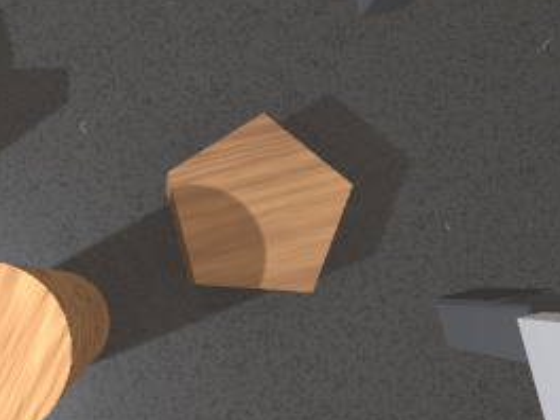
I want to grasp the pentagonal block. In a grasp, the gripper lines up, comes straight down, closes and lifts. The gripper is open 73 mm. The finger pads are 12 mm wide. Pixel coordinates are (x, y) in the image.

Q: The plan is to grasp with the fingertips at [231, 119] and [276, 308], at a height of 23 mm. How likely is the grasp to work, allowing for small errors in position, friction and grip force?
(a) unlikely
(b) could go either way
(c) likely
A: c
